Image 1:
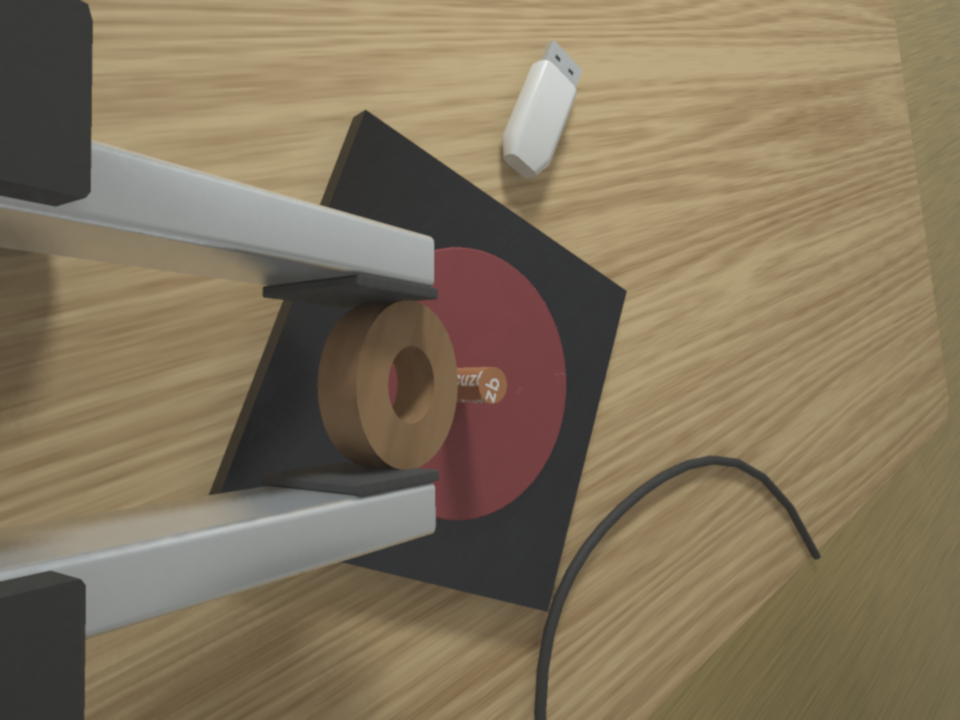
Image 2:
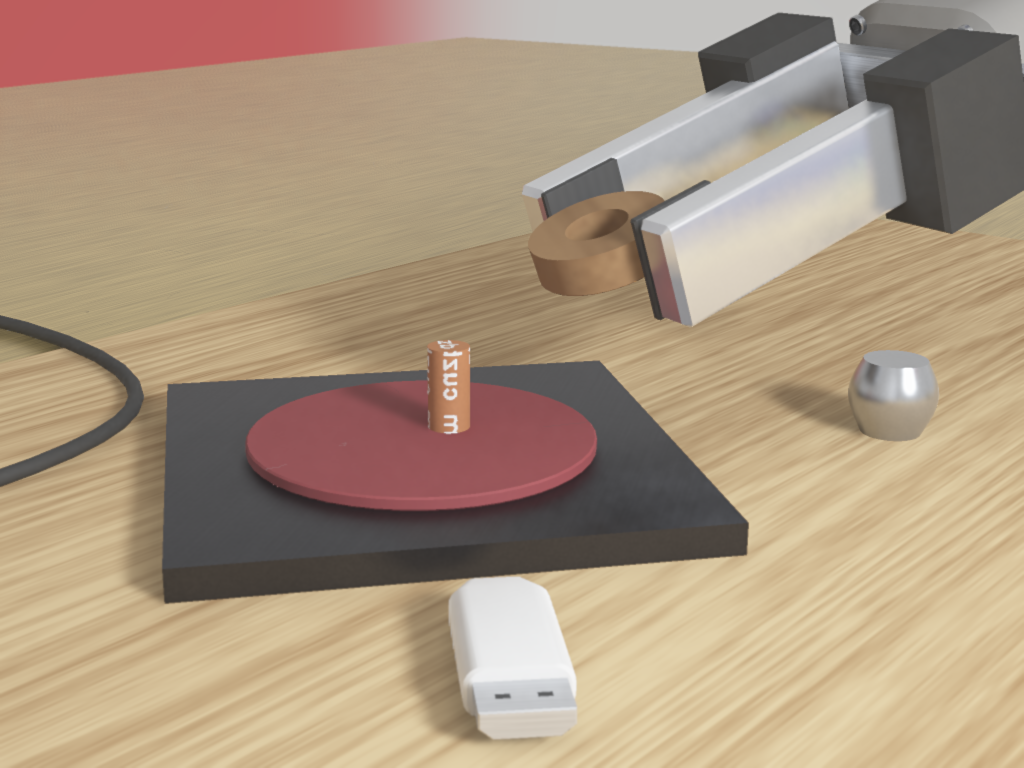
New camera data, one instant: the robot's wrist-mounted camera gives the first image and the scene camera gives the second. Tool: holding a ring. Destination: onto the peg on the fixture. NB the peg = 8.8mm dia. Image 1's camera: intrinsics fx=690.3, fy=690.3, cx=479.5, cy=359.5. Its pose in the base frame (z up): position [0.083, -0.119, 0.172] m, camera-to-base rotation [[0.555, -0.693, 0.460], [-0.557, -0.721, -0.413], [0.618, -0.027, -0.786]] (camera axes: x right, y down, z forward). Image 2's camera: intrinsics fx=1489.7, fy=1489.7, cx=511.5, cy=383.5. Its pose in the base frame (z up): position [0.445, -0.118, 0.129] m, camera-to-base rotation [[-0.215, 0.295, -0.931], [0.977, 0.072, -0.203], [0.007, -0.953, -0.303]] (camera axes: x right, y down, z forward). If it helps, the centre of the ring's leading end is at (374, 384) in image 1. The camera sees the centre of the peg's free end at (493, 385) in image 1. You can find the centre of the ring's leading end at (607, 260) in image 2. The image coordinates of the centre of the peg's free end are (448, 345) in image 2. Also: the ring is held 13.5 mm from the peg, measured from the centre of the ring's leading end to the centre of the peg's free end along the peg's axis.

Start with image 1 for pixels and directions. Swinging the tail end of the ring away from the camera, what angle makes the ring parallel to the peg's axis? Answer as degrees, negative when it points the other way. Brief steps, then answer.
Leading end at (374, 384)
10 mm back along its center line: (417, 384)
If it were straight, that would be at (402, 384)
The difference has a component of 16.9 px away from the camera
At about 4.69 px/mm, that's 16.9 / 4.69 = 3.6 mm
Its tail end leans asin(3.6 / 10) = 21° that way, so its leading end points towards the camera
Answer: -21

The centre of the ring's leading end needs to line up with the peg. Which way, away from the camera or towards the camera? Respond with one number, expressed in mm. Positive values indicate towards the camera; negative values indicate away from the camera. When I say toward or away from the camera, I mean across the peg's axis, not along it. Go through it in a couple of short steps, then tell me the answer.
Image 1: leading end at (374, 384), peg at (493, 385)
Image 2: leading end at (607, 260), peg at (448, 345)
Let g be the gap along the axis, d the offset away from image 1's camera, and s the offset downward in image 1
s ≈ -0.1 mm
In image 1 it looks -22.6 mm out along the axis: 0.63 g + 0.77 d = -22.6
In image 2 it looks 18.5 mm out along the axis: 0.96 g - 0.14 d + 0.24 s = 18.5
Solving: g = 13.4 mm, d = -40.3 mm
Answer: -40.3

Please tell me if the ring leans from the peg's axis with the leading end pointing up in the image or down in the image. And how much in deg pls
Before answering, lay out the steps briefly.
Leading end at (374, 384)
10 mm back along its center line: (417, 384)
If it were straight, that would be at (402, 384)
The difference has a component of 0.3 px down in the image
At about 5.52 px/mm, that's 0.3 / 5.52 = 0.1 mm
Its tail end leans asin(0.1 / 10) = 1° that way, so its leading end points up in the image
Answer: 1° up

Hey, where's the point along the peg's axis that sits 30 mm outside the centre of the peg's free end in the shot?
(584, 385)

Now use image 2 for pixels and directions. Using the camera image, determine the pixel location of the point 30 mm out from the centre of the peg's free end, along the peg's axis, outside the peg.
(447, 202)

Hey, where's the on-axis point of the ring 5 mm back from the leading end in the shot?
(601, 240)

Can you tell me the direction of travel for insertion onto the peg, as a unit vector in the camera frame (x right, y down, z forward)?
[-0.01, 0.95, 0.30]

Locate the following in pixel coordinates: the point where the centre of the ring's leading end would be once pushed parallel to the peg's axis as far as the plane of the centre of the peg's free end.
(606, 320)

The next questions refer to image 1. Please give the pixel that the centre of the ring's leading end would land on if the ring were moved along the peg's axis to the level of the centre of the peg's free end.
(341, 384)

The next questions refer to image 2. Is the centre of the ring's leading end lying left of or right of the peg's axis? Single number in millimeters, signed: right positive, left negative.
+33.7

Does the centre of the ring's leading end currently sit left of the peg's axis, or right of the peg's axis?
Right
